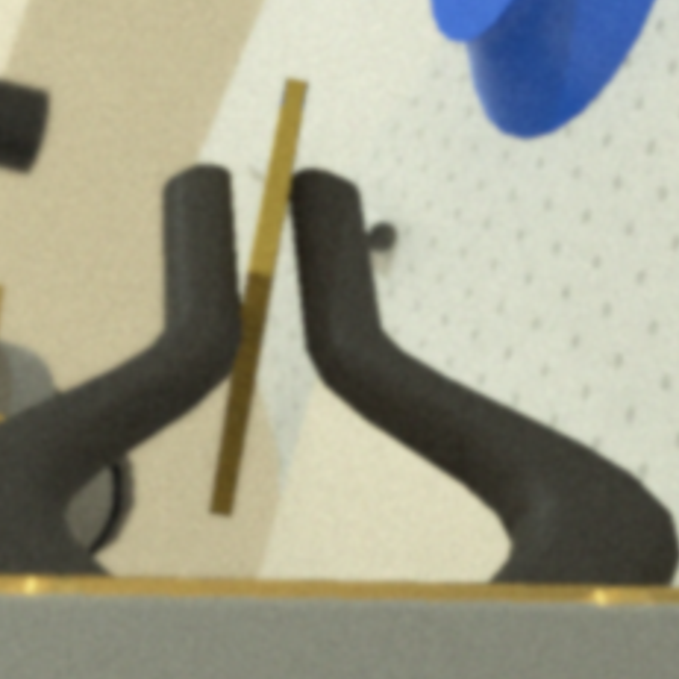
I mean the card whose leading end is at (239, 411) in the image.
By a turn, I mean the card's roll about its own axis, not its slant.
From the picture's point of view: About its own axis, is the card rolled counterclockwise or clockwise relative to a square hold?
Clockwise

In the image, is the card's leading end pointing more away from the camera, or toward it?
Away
